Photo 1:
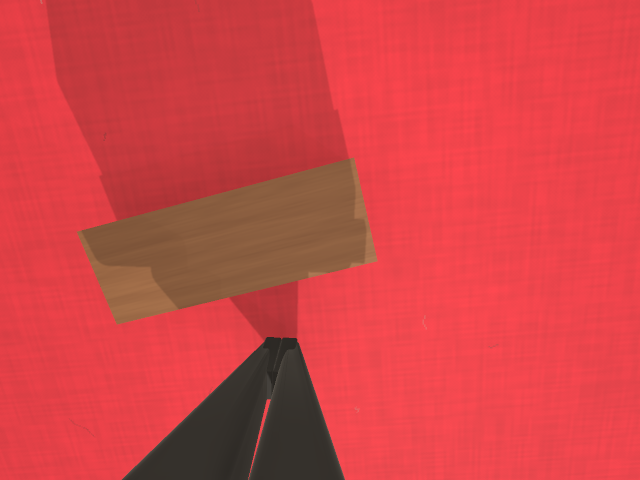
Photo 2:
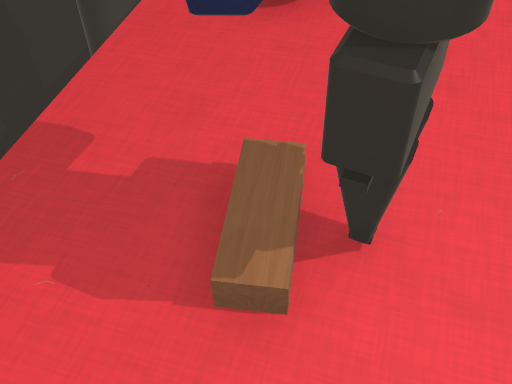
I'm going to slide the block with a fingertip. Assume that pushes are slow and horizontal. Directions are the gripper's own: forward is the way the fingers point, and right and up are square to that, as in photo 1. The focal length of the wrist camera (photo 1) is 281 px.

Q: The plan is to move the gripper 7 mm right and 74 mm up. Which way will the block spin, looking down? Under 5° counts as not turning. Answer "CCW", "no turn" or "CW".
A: CCW

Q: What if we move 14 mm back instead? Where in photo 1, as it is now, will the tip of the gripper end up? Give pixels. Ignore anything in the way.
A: (277, 366)

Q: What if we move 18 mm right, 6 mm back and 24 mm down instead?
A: (313, 399)

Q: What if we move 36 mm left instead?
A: (213, 348)
